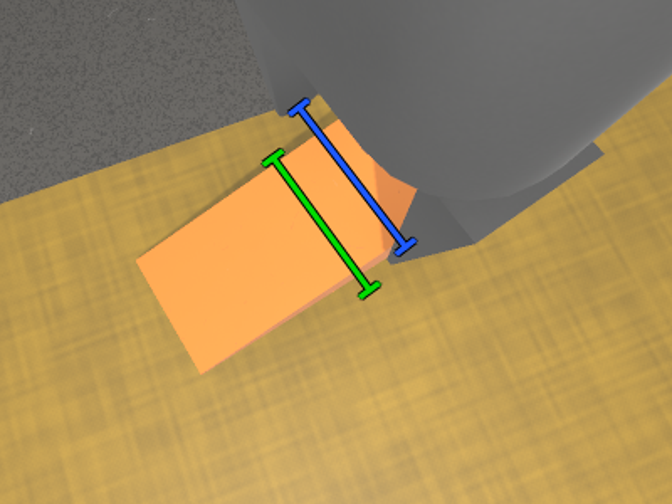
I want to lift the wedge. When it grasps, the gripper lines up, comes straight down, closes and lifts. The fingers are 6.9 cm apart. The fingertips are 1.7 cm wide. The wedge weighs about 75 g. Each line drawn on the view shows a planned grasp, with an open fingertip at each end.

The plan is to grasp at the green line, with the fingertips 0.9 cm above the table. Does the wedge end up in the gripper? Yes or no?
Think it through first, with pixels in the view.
Open fingertips: (273, 157) and (369, 290)
Way in: clear.
The fingers overlap it by 0.9 cm from their tips.
Width at the pads: 5.4 cm
Once gripped, the pads press on it head-on.
Weight: about 75 g
Center of mass: (314, 221), 0.2 cm horizontally from the middle of where it's gripped
The pads can hold that.
Answer: Yes
